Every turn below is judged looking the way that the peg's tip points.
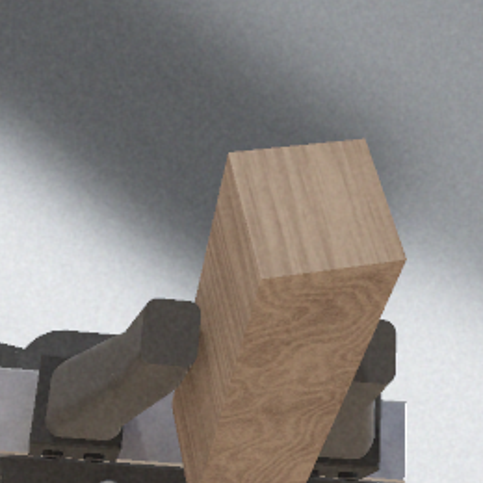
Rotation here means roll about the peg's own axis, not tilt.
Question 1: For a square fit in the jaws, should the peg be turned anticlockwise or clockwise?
anticlockwise

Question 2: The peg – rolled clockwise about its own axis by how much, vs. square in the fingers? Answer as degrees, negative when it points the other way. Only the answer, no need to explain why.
14
